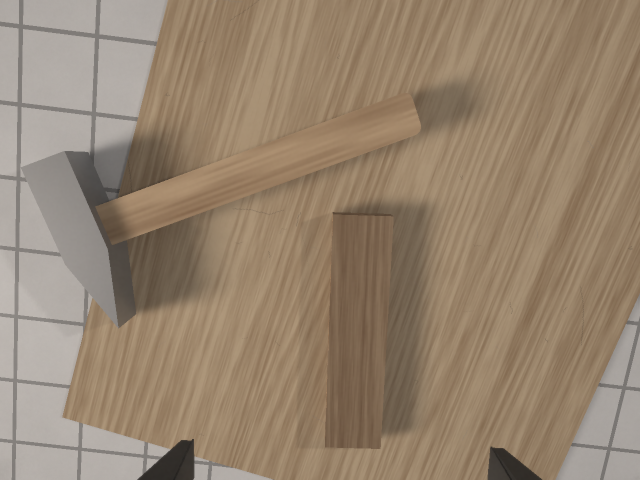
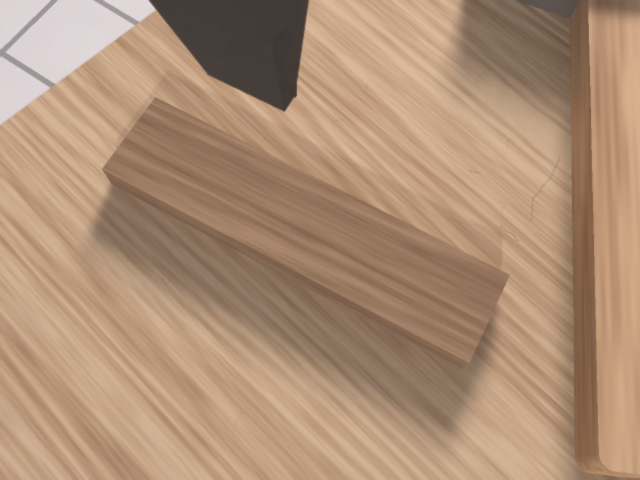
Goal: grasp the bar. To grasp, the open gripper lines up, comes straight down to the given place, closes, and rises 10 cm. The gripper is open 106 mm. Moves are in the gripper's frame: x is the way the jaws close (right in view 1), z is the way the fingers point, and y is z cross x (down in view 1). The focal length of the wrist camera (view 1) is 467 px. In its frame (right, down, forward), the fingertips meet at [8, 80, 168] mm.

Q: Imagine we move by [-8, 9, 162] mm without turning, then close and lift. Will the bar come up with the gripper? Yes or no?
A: Yes

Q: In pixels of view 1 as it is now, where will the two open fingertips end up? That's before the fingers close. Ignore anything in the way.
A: [245, 326] and [395, 330]

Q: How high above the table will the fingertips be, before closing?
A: 6 mm
